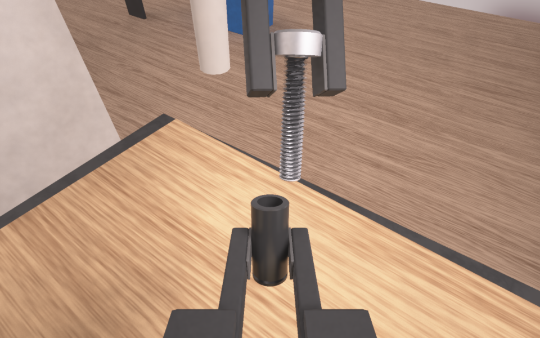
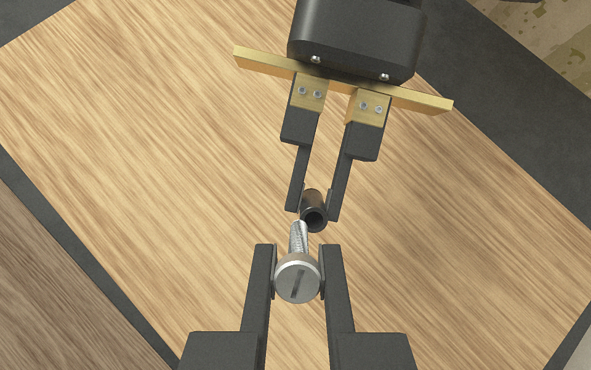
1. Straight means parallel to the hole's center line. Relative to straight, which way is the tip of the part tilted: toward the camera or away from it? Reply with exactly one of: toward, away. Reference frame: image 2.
away
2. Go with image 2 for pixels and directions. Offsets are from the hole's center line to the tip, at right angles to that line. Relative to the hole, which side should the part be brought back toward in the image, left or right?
Right
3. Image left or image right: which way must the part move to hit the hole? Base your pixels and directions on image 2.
Image right
